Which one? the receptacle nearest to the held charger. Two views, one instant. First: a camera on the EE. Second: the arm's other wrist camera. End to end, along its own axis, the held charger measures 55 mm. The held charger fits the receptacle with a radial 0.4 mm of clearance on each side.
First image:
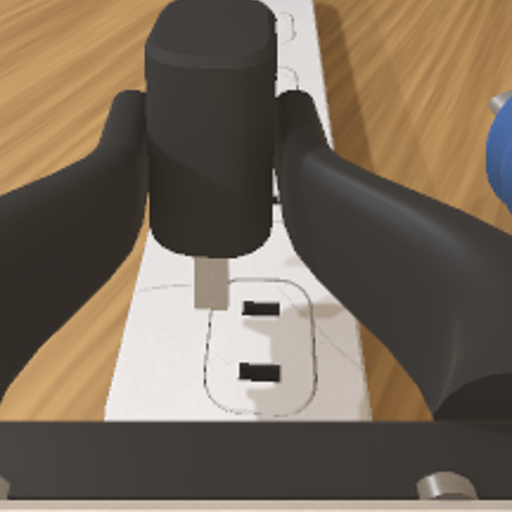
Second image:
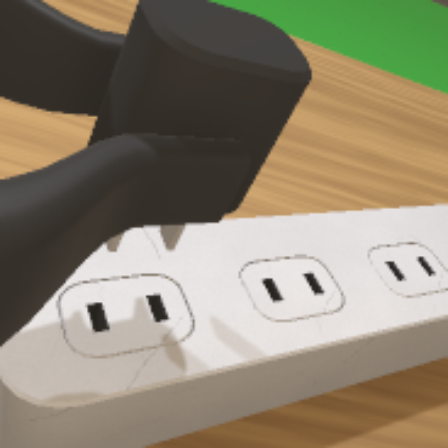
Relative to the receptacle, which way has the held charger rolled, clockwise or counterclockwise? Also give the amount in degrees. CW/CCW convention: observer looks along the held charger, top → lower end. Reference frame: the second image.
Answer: 1° counterclockwise

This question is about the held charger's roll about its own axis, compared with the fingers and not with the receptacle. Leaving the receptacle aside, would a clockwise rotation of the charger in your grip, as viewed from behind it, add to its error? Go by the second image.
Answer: Yes

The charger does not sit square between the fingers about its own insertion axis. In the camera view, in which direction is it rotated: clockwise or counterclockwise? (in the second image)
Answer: Clockwise

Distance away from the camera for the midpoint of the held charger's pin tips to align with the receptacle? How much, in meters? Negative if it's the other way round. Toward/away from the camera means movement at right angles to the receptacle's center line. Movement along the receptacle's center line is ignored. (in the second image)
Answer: -0.0087

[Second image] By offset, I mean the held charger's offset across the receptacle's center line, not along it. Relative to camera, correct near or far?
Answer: Near

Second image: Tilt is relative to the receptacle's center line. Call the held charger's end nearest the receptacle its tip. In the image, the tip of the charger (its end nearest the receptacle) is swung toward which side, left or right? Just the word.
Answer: left

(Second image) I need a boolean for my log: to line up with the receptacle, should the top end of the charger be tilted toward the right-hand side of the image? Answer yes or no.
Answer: no

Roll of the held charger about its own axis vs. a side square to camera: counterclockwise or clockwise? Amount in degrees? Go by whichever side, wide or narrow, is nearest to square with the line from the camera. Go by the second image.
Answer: 31° counterclockwise

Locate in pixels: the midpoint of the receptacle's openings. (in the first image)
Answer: [260, 339]

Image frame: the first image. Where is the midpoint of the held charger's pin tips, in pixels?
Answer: [214, 280]

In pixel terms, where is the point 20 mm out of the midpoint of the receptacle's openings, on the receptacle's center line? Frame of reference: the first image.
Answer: [254, 266]

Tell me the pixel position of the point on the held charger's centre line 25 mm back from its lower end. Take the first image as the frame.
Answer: [214, 170]

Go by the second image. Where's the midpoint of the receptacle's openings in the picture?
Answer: [128, 312]

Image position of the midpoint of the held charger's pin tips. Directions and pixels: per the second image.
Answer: [137, 241]

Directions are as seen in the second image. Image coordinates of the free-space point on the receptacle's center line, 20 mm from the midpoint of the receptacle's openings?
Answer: [143, 248]

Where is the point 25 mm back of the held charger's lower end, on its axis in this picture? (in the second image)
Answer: [176, 158]

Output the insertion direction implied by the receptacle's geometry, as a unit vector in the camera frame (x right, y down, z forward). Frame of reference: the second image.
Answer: [-0.38, 0.76, 0.53]

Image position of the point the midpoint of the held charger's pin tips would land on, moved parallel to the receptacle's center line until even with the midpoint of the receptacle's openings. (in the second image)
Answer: [128, 283]

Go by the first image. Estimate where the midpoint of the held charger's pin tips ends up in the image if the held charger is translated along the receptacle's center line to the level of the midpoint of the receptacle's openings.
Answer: [219, 327]
